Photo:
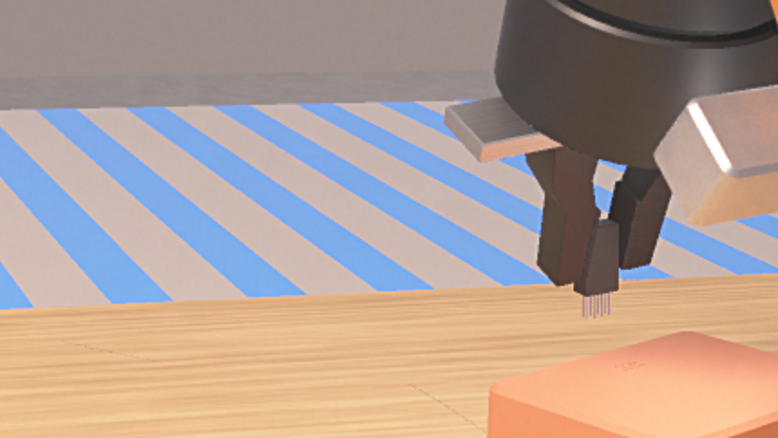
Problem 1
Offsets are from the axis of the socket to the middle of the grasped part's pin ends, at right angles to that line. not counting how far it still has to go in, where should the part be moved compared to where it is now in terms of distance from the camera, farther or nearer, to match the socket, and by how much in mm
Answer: nearer, 8.4 mm
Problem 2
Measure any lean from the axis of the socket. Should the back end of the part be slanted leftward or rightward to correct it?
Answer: It should be slanted rightward.
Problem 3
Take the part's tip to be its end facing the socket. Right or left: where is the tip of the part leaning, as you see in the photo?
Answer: right
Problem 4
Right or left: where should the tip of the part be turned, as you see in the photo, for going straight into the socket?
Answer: left
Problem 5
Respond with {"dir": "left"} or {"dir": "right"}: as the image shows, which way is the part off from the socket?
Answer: {"dir": "left"}
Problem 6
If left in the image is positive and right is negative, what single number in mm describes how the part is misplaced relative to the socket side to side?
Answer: +10.2 mm
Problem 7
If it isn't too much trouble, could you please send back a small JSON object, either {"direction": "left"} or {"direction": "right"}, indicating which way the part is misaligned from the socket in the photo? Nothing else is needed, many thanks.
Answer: {"direction": "left"}
